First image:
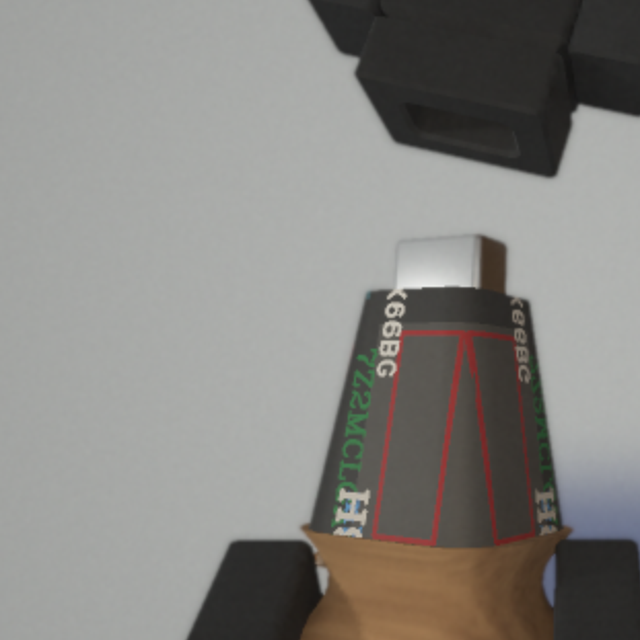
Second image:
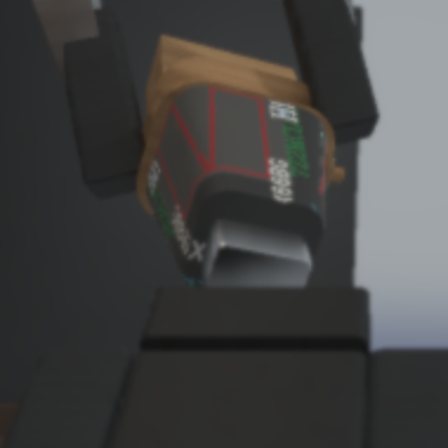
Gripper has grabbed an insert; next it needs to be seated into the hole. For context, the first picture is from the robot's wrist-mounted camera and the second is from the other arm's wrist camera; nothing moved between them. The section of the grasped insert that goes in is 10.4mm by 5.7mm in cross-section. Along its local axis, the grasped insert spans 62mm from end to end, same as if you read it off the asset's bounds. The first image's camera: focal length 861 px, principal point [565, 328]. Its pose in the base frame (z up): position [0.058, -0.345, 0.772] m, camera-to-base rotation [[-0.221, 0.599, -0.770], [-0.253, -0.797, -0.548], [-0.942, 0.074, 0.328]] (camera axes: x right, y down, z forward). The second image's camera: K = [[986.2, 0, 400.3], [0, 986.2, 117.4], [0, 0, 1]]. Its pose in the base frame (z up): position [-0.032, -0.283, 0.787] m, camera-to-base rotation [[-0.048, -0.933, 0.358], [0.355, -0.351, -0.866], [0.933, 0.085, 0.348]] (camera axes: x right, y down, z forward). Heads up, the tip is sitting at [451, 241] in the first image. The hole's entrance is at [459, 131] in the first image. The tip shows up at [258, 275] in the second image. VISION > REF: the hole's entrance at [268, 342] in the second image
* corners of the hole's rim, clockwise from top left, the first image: [399, 102], [507, 126], [517, 157], [416, 134]
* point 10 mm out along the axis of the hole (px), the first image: [429, 219]
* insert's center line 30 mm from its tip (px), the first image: [439, 546]
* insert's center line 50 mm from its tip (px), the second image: [225, 105]
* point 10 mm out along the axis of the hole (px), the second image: [279, 271]
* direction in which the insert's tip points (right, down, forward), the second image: [0.23, 0.36, -0.90]
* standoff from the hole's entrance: 11.1 mm
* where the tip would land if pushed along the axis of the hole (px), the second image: [244, 354]
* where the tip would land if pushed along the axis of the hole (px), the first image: [484, 143]
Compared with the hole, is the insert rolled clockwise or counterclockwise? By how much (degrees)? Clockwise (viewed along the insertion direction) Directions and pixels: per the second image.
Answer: counterclockwise, 21°
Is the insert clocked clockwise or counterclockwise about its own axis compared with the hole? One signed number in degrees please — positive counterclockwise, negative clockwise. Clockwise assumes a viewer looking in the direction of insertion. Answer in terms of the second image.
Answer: 21
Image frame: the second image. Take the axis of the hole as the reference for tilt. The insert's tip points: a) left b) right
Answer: b
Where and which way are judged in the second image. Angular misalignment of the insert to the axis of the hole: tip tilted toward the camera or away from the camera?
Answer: toward
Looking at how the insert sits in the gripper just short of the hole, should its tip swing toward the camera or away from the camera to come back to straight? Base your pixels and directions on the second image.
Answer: Its tip should swing 12° away from the camera.
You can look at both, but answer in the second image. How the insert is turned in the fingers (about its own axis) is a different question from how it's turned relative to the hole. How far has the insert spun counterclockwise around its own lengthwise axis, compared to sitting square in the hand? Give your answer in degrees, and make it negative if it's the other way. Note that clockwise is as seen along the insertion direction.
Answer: 27
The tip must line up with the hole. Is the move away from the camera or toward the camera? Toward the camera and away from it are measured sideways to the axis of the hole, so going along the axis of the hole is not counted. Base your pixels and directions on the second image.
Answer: toward
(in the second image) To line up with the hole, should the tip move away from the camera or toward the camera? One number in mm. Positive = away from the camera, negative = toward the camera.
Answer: -2.0
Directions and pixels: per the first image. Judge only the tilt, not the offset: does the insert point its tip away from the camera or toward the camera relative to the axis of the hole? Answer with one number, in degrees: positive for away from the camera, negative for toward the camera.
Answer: -5
